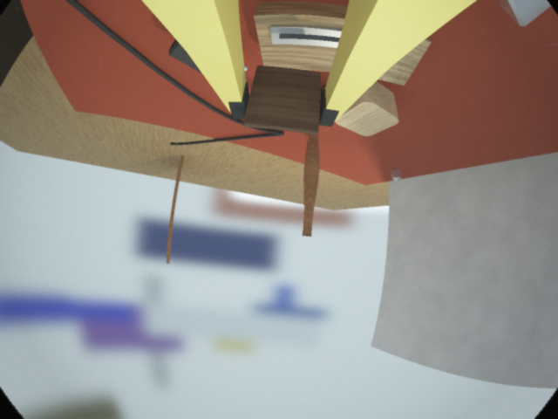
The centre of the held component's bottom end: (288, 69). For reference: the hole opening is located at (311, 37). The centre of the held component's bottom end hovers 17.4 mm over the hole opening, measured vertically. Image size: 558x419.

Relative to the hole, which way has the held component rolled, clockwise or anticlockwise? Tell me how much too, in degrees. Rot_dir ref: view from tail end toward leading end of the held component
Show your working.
Across its leading end, its midline runs from (257, 67) to (320, 74)
Matched to the hole, that would run from (257, 69) to (320, 72)
So it's rolled about 6° clockwise
So: Clockwise, 6 degrees
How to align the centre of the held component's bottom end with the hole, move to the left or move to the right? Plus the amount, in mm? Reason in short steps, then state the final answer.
Leading end at (288, 69), hole at (311, 37)
Gap along the axis ≈ 17.4 mm
Pushed straight in, it lands at (290, 52)
Its miss has a component of 19.8 px to the left
Scale that way ≈ 1.62 px/mm
Offset = 19.8 / 1.62 = 12.2 mm
So: Right, 12.2 mm
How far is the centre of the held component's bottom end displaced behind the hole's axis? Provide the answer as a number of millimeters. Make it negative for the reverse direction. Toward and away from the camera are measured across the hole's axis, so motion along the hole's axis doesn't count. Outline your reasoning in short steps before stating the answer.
Leading end at (288, 69), hole at (311, 37)
Gap along the axis ≈ 17.4 mm
Pushed straight in, it lands at (290, 52)
Its miss has a component of 16.5 px away from the viewer
Scale that way ≈ 1.17 px/mm
Offset = 16.5 / 1.17 = 14.1 mm
So: 14.1
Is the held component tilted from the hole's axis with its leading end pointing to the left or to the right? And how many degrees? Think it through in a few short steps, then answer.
Leading end at (288, 69)
30 mm back along its center line: (283, 108)
If it were straight, that would be at (284, 108)
The difference has a component of 1.2 px to the left
At about 1.89 px/mm, that's 1.2 / 1.89 = 0.6 mm
Its tail end leans asin(0.6 / 30) = 1° that way, so its leading end points to the right
So: Right, 1 degree
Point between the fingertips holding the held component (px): (283, 111)
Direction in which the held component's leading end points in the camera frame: [0.12, -0.98, 0.15]
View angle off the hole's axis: 36 degrees
